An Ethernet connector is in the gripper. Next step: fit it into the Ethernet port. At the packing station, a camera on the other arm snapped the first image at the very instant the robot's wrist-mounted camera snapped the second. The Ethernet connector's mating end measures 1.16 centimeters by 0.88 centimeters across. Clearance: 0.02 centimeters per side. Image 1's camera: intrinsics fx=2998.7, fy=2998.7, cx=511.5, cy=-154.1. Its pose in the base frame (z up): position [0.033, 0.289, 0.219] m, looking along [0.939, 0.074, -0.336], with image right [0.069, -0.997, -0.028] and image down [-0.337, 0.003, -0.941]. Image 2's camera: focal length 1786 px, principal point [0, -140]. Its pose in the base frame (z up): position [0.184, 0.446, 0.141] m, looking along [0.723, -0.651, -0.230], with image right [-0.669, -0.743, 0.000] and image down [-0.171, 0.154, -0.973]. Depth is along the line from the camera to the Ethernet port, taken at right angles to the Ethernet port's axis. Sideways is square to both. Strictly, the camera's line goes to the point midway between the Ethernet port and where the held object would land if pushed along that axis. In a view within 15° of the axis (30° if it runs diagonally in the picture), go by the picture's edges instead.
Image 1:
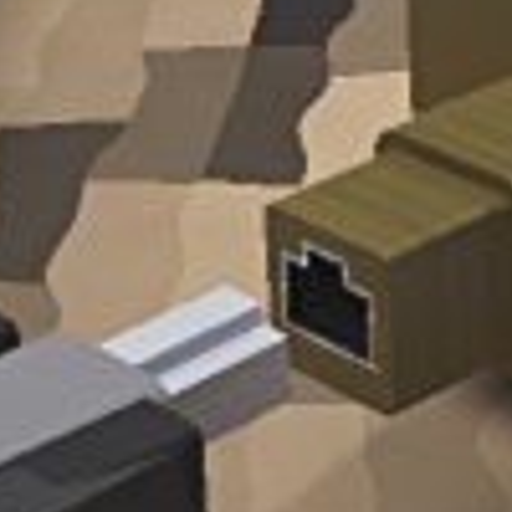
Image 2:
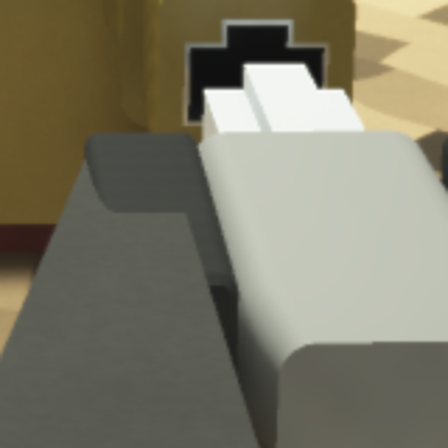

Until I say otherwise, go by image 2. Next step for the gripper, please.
It's lined up and straight, so slide it straight in.
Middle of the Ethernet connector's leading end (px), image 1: [249, 346]
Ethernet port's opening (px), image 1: [327, 309]
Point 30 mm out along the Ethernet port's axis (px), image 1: [68, 432]
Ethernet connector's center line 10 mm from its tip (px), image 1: [164, 389]
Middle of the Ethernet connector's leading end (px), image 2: [271, 125]
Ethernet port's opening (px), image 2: [255, 85]
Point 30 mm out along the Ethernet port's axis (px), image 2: [315, 229]
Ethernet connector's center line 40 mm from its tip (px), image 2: [376, 370]
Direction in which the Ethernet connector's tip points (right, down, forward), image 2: [-0.02, -0.24, 0.97]
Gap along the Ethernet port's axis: 9 mm
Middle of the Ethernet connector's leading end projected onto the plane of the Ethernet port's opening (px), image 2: [254, 85]
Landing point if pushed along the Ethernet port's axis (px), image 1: [327, 310]
